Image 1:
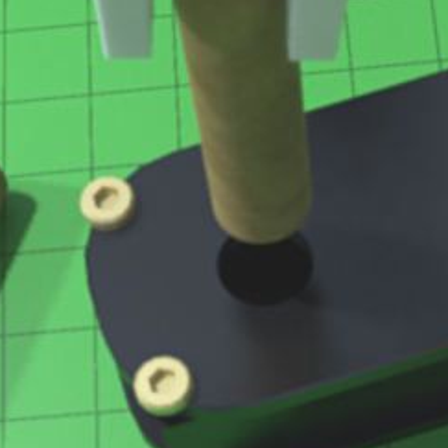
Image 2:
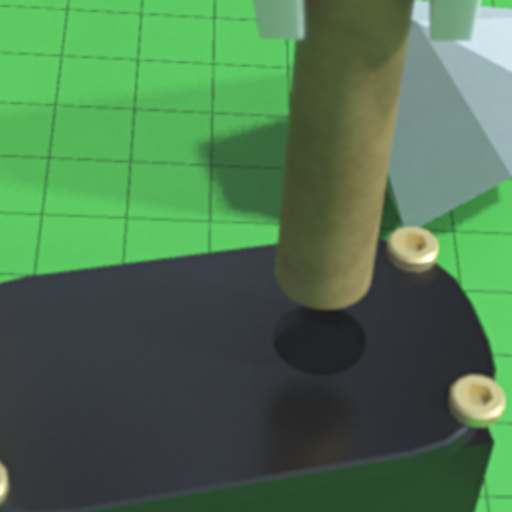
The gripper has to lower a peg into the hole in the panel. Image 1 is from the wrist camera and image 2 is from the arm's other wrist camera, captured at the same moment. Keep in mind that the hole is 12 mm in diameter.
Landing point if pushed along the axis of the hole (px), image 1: (269, 255)
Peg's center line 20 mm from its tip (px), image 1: (249, 107)
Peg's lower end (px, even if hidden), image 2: (322, 281)
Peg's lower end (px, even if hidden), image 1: (263, 205)
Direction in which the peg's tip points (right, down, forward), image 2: [-0.11, 0.64, 0.76]
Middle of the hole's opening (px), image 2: (319, 339)
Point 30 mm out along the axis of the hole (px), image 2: (341, 162)
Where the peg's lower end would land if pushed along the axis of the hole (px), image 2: (314, 345)
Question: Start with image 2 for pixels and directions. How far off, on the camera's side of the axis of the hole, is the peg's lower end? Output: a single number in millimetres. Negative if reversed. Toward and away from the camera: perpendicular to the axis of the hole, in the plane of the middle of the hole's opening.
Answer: 1.1
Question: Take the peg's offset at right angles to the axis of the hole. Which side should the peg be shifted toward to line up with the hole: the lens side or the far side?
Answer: the far side
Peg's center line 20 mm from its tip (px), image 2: (337, 156)
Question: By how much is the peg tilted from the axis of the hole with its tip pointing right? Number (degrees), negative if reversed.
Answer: 0
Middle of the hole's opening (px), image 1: (265, 263)
